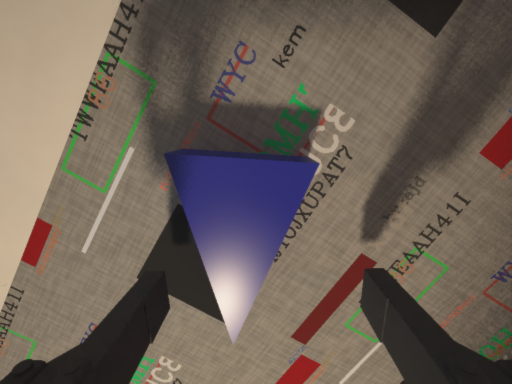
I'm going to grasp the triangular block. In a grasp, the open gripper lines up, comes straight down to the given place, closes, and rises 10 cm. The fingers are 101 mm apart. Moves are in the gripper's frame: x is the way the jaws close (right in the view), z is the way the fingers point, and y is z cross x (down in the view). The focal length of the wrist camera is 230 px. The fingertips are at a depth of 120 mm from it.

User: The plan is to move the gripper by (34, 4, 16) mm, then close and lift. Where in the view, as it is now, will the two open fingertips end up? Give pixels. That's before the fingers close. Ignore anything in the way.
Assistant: (236, 276) and (408, 274)

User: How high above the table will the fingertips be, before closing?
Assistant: 11 mm

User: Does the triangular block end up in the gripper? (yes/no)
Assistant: no
